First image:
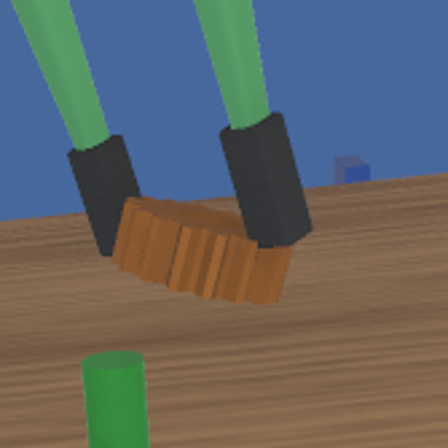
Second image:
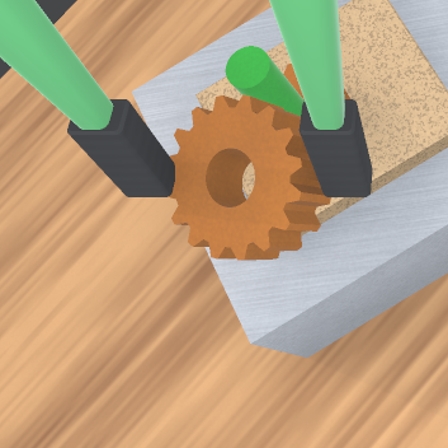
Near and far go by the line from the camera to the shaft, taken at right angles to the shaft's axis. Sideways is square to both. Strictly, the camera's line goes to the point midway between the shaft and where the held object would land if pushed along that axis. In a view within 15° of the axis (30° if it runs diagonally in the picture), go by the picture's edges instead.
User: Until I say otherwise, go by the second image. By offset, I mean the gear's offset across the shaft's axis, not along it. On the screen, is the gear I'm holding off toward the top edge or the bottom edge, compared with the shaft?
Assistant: bottom
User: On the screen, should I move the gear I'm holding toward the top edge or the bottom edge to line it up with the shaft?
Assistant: top
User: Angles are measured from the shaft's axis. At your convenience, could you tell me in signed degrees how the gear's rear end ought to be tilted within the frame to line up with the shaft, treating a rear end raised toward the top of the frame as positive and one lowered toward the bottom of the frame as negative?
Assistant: +18°
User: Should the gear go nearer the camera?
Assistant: No
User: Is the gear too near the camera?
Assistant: Yes
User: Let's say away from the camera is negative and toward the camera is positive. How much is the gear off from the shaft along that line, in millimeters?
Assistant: +28.7 mm
